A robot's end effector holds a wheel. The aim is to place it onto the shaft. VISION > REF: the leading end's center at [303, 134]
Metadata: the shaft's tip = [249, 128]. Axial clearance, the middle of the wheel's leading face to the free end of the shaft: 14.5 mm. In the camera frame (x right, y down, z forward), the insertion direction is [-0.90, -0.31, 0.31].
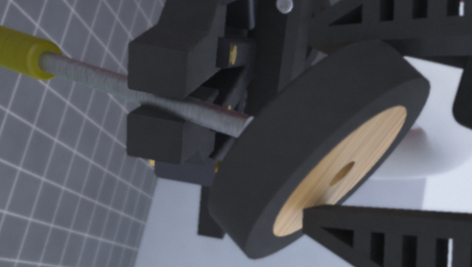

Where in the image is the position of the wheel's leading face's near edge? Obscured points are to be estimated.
[249, 118]
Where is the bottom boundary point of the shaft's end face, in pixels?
[245, 140]
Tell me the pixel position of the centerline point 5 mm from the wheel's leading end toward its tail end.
[323, 154]
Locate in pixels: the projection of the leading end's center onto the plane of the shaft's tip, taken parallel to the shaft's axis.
[232, 111]
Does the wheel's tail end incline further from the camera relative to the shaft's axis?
yes
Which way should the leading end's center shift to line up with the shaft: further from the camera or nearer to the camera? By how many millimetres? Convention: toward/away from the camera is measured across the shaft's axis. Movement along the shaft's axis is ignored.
further, 7.6 mm
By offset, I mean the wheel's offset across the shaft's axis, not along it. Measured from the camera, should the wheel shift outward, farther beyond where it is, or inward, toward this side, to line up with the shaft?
Outward
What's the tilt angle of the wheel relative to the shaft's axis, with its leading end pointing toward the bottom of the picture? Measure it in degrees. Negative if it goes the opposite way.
-26
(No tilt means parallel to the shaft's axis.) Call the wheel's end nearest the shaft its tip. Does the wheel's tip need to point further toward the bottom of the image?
Yes
